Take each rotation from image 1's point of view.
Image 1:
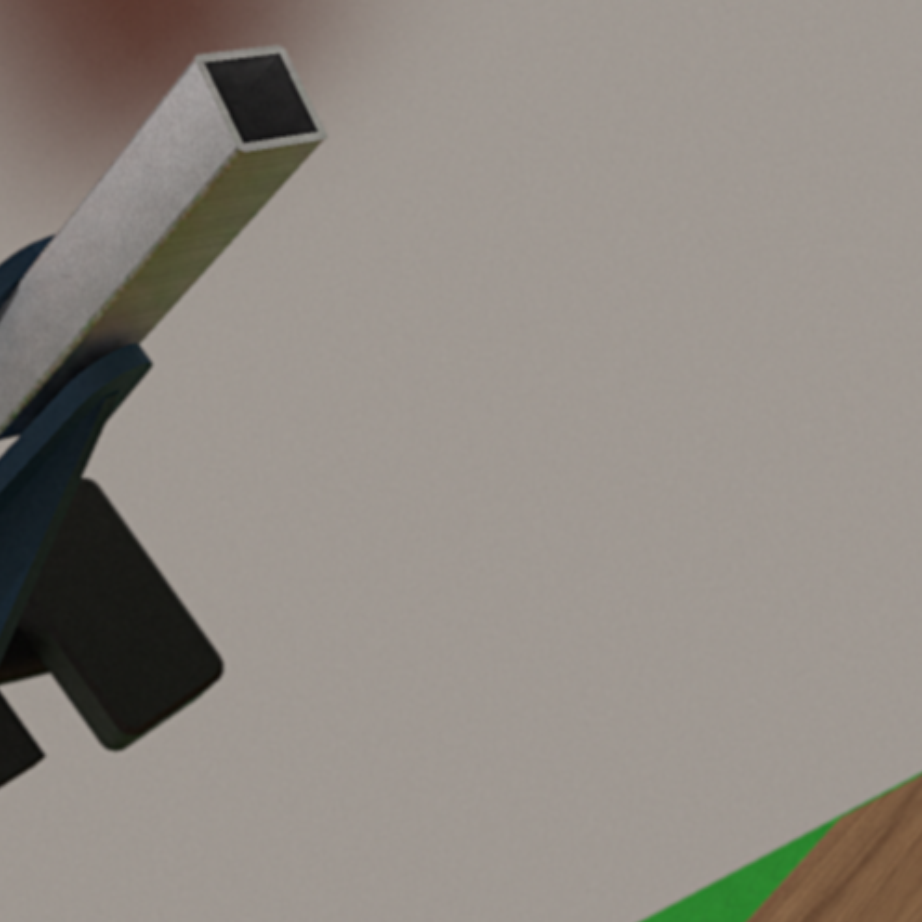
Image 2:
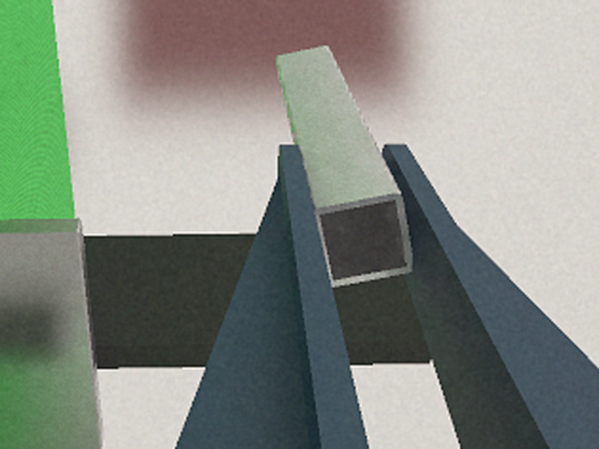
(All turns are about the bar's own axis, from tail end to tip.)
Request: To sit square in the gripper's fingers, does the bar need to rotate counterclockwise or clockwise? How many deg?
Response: counterclockwise, 12 degrees
